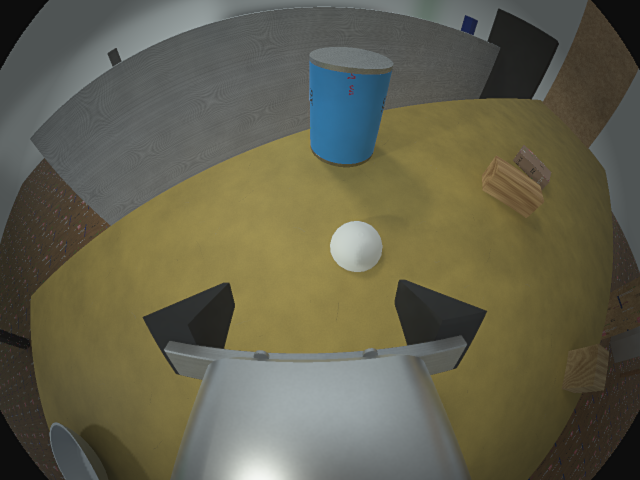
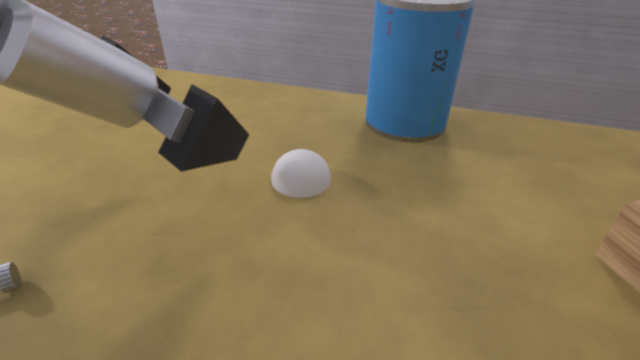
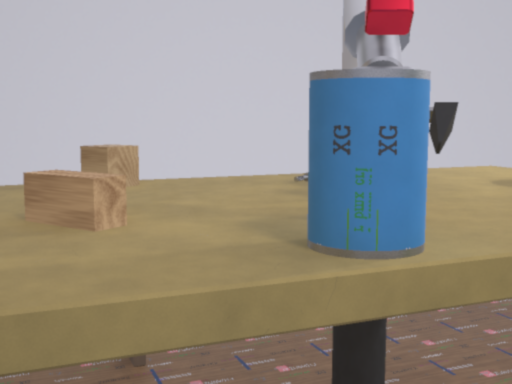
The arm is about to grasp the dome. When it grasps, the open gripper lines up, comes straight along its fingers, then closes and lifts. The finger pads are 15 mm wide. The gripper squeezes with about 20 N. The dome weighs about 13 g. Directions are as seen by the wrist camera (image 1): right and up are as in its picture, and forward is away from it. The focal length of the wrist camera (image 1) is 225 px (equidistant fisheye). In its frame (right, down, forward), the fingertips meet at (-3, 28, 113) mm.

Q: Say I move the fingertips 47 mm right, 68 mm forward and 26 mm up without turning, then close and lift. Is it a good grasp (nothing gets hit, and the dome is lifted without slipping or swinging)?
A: Yes.

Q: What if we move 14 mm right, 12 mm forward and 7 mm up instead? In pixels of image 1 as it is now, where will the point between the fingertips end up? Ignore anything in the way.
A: (338, 278)

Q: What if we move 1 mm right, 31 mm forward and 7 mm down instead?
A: (317, 293)

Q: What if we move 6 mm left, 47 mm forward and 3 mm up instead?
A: (308, 275)

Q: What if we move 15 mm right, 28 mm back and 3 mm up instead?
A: (350, 304)

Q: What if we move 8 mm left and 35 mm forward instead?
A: (303, 282)
